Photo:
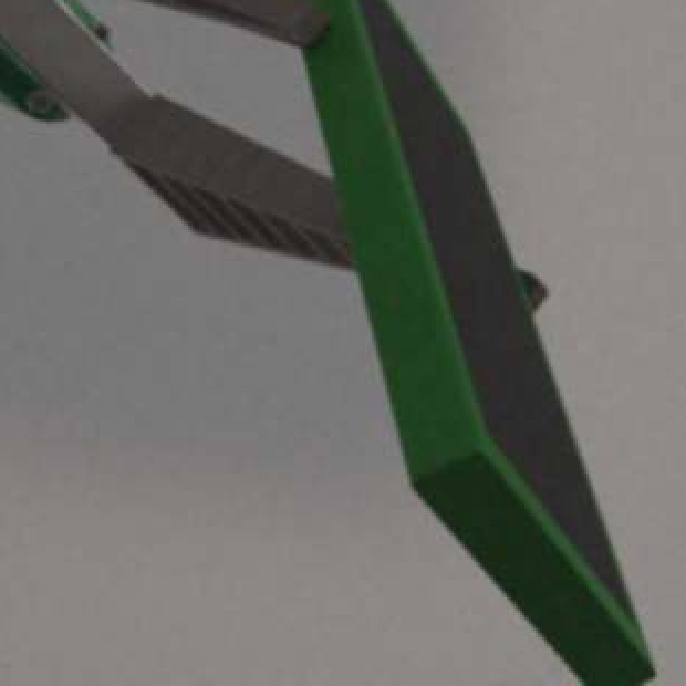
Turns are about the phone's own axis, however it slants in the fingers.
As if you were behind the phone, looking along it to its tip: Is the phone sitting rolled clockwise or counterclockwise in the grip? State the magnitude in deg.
Counterclockwise, 5°
